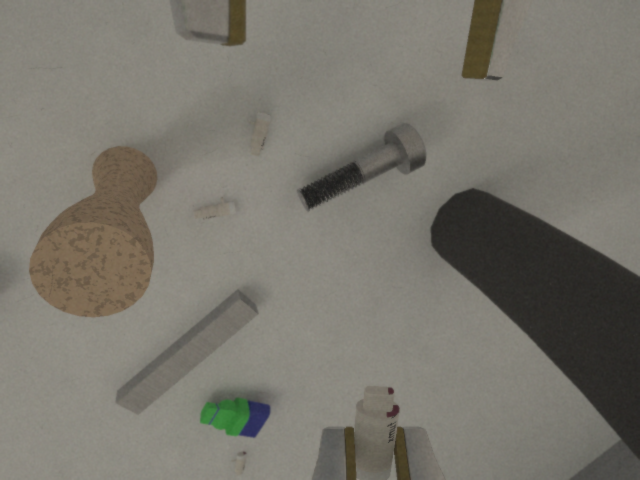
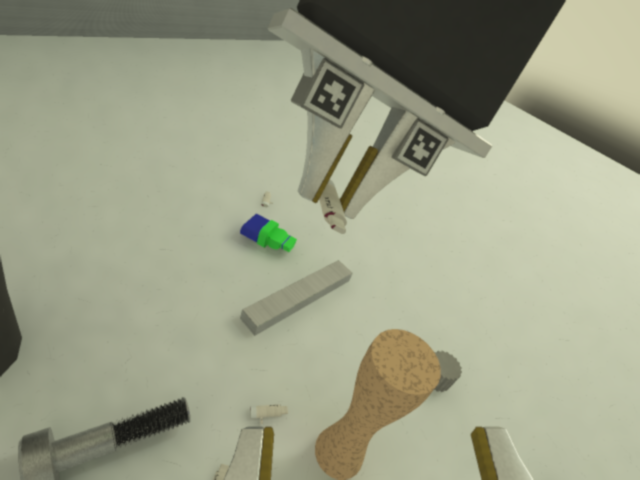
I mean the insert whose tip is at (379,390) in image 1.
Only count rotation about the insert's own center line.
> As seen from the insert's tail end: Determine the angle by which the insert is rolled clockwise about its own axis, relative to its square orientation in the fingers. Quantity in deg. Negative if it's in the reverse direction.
-4.2
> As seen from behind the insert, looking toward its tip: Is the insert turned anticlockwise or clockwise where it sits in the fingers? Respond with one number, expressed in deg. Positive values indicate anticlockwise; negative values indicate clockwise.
4.2
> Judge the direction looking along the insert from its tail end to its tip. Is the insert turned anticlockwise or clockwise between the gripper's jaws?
Anticlockwise
